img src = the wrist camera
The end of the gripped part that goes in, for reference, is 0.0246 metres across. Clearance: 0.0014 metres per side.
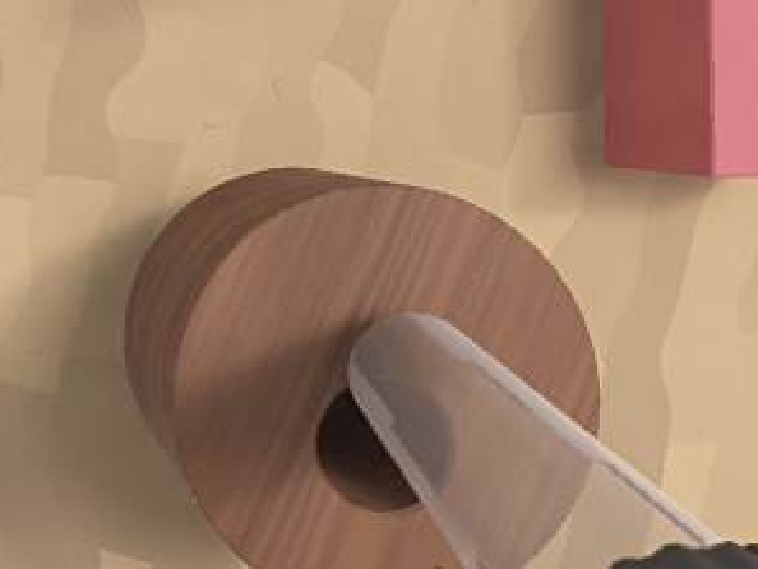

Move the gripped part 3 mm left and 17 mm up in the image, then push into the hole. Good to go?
No. That move goes the wrong way. Swing the gripped part's rear end 12° right, pivoting on its leading end. Shift the gripped part 3 mm left and 17 mm down in the image. Then slide it straight in.
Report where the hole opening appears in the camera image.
[384, 447]
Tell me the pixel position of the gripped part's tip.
[412, 373]
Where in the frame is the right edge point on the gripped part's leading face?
[473, 377]
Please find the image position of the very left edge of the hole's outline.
[318, 447]
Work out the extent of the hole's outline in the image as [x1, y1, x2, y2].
[318, 380, 451, 514]
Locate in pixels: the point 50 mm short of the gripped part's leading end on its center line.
[500, 469]
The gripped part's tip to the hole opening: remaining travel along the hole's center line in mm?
6 mm
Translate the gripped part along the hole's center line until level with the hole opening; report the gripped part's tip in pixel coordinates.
[397, 365]
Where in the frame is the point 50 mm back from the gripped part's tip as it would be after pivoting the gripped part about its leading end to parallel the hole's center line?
[572, 465]
